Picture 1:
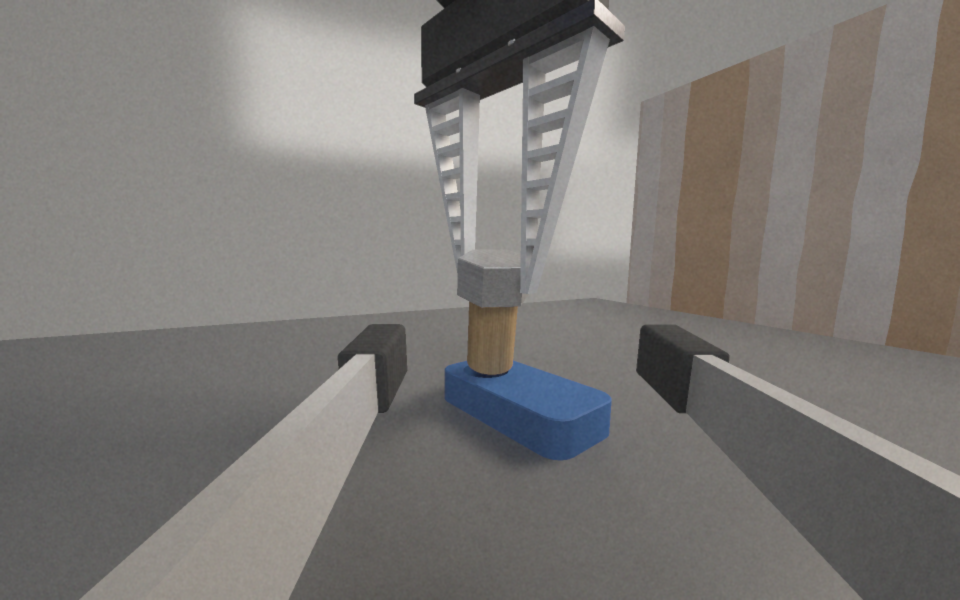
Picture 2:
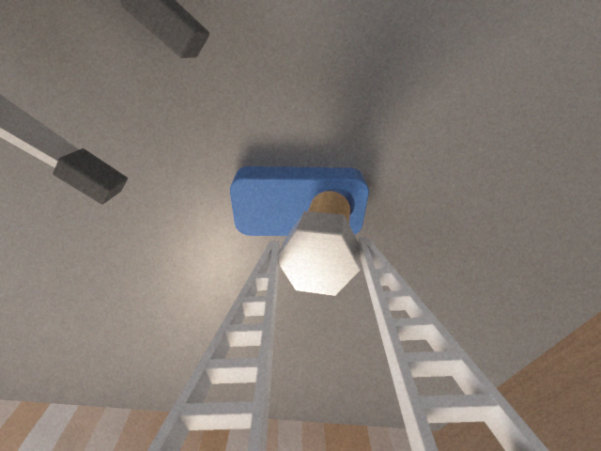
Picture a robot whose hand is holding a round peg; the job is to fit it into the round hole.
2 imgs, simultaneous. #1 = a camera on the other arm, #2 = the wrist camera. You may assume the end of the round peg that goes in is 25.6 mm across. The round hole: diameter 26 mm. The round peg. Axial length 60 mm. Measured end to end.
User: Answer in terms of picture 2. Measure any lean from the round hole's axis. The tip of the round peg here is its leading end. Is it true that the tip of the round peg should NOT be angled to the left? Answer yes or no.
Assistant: no

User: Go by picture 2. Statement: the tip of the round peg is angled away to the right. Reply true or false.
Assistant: true

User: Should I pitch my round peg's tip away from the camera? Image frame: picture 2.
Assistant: No.

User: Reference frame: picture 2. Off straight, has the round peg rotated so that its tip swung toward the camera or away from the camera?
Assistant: Away from the camera

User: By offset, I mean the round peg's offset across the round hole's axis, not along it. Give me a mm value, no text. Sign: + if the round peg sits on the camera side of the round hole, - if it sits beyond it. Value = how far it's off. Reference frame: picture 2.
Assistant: 2

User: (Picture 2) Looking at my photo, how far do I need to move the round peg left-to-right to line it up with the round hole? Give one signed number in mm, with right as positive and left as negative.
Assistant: +4 mm

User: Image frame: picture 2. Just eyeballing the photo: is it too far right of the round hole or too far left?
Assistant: It's too far left.
